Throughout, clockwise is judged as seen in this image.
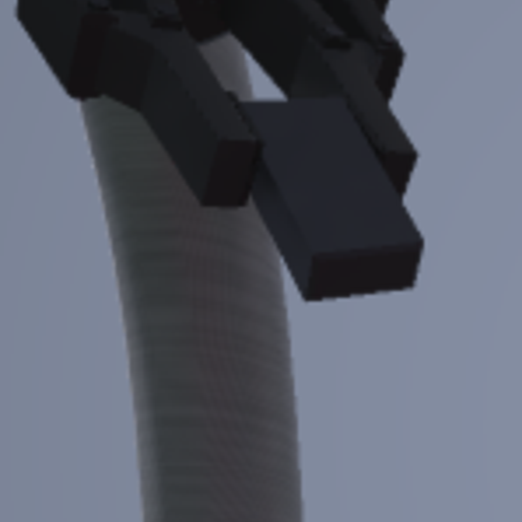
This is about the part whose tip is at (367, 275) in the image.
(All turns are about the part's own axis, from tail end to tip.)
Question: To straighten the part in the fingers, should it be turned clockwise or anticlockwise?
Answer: Clockwise
